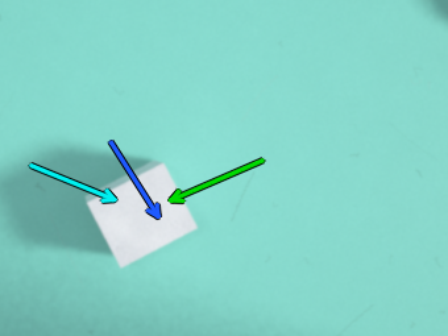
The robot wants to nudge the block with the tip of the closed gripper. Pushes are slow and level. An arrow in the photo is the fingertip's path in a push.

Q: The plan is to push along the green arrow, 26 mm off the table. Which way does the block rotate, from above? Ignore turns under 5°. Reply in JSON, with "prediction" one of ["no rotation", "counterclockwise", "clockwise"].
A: {"prediction": "no rotation"}
